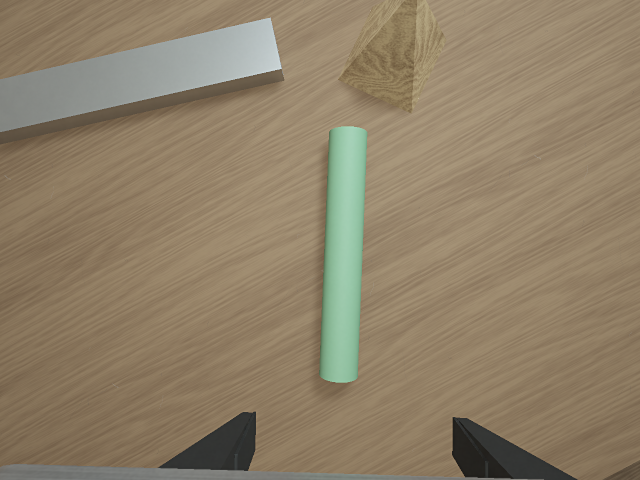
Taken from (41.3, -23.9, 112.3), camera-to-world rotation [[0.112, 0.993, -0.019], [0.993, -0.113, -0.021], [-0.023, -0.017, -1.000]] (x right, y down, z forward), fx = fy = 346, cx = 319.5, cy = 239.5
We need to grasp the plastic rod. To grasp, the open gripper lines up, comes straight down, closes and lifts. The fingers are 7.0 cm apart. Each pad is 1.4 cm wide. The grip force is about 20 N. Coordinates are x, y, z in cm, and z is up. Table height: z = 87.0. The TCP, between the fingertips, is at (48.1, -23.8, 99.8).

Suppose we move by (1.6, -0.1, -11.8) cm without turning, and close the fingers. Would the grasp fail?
No.

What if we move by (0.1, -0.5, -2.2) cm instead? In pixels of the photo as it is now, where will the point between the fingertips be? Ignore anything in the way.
(337, 409)

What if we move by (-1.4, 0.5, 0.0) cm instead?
(363, 392)

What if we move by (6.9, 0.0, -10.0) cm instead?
(354, 457)

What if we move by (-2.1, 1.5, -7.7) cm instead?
(364, 322)
